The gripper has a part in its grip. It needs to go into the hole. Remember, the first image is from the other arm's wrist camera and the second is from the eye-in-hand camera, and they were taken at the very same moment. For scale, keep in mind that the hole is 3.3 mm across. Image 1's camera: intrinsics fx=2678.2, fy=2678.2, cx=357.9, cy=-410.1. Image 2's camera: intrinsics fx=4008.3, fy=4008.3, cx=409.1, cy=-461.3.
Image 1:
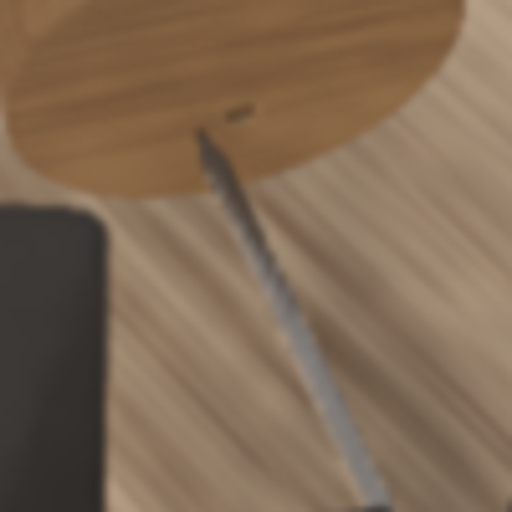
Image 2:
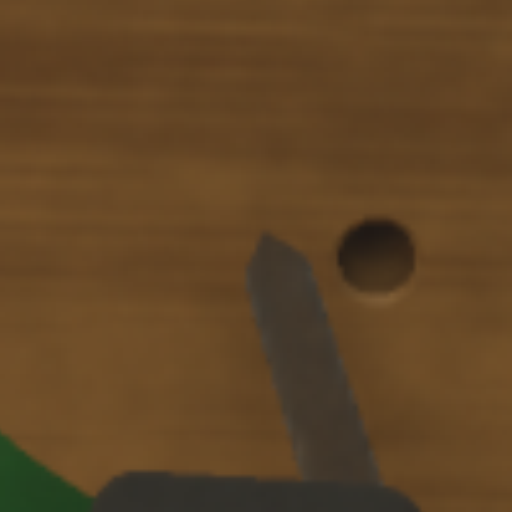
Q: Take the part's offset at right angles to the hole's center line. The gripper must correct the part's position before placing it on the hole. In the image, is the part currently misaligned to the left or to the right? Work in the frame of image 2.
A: To the left
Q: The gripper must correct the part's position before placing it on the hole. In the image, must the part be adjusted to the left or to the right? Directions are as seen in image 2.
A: To the right
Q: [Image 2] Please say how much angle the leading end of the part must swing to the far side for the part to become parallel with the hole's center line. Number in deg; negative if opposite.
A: 1
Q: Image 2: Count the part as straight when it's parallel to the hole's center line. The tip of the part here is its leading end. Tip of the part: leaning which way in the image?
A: Left
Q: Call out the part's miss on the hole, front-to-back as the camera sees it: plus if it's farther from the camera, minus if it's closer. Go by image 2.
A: -2 mm
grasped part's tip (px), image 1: (198, 129)
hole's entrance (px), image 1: (241, 115)
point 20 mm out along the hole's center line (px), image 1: (298, 298)
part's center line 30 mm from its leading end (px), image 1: (328, 402)
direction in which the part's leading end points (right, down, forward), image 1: [-0.42, -0.70, 0.57]
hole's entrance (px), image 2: (377, 261)
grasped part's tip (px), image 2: (265, 236)
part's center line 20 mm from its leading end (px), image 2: (333, 453)
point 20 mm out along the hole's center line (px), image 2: (380, 469)
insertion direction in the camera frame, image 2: [-0.02, -0.21, 0.98]
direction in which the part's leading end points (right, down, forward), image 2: [-0.16, -0.23, 0.96]
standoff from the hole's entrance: 1 mm
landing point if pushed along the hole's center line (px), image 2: (266, 225)
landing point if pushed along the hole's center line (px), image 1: (195, 118)
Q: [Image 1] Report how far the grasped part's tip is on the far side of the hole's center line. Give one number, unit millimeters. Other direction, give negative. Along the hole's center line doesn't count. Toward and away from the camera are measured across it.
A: -2
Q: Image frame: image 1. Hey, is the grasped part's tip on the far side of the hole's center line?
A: no
